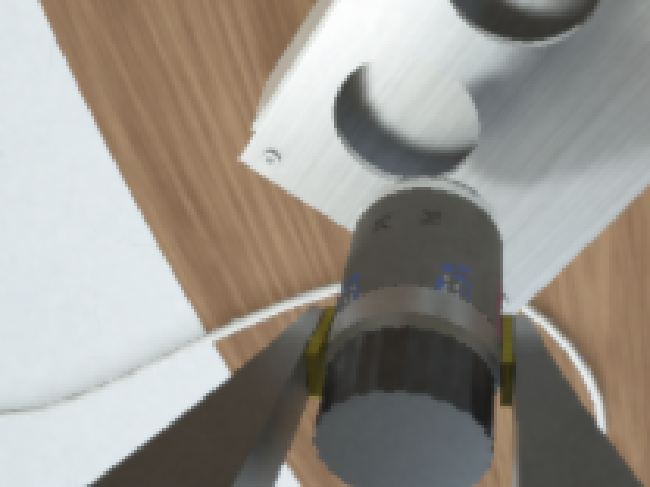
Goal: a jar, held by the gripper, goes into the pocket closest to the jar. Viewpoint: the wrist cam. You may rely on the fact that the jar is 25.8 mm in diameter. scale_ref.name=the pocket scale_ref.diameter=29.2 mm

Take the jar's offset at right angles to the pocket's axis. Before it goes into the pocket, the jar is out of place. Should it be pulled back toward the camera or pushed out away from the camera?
Pulled back

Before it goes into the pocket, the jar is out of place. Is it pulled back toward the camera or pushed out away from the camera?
Pushed out

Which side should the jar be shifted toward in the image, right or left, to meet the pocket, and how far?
Left, 10.9 mm

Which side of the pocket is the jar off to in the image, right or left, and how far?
Right, 10.9 mm

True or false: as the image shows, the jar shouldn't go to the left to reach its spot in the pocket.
False

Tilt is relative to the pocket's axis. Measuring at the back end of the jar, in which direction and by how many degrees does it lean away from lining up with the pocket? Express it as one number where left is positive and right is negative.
-6°

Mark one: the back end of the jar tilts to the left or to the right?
right
